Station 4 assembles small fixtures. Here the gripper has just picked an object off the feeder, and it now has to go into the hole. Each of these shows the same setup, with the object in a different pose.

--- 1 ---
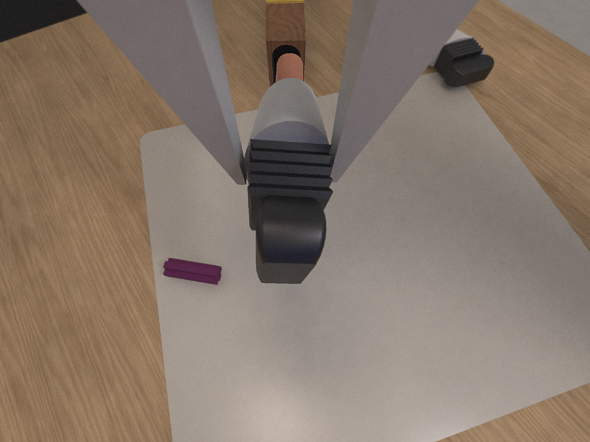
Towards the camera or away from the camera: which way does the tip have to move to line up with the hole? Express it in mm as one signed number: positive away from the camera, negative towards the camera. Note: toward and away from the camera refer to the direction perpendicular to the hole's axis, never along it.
+8
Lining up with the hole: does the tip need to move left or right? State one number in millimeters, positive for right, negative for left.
-1
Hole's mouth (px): (286, 72)
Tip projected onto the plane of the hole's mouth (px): (287, 58)
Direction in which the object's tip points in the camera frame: [0.01, -0.94, 0.34]
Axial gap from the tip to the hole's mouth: 11 mm

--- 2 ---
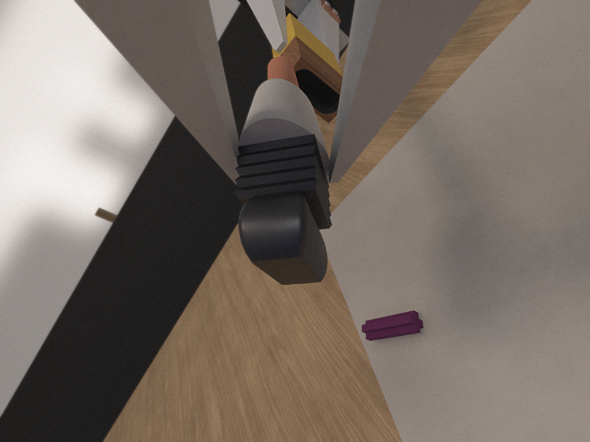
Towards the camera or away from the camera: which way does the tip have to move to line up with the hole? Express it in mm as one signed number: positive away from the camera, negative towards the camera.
+13
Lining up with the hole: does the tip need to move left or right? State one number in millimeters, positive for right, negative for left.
+12
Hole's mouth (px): (316, 93)
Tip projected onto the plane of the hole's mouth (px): (284, 73)
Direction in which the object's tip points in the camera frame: [-0.03, -0.92, 0.38]
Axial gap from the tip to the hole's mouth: 7 mm

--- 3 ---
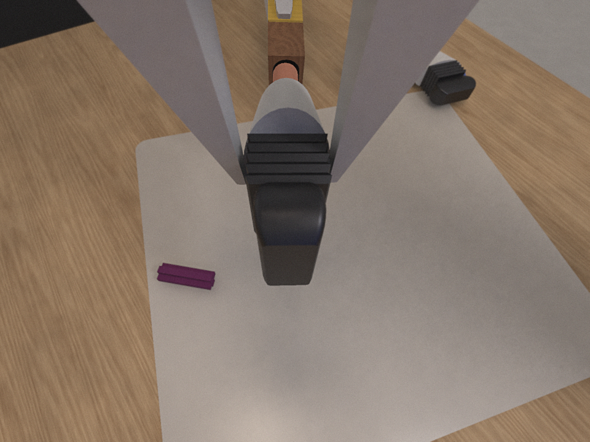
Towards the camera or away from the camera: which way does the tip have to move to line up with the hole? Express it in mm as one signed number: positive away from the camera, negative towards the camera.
+11
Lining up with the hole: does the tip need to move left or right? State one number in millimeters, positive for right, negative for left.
0
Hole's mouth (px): (285, 84)
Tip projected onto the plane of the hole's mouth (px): (284, 66)
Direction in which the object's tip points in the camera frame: [-0.03, -0.88, 0.47]
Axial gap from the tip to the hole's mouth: 13 mm

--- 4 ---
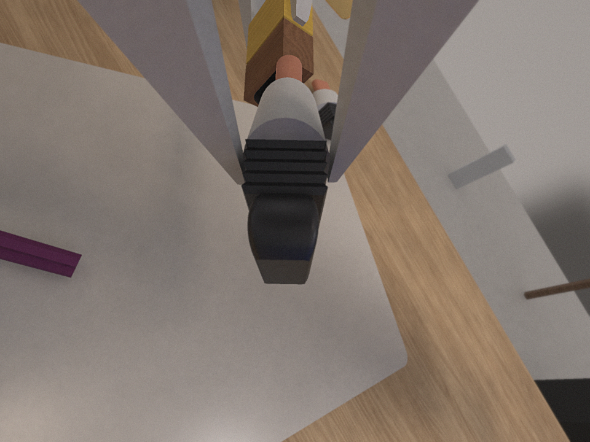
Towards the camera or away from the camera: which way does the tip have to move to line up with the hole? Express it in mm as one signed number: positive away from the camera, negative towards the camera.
+10
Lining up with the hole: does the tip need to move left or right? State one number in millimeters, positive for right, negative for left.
-5
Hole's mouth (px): (276, 87)
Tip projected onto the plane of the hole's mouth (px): (289, 71)
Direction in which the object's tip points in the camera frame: [0.02, -0.93, 0.37]
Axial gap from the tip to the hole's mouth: 5 mm
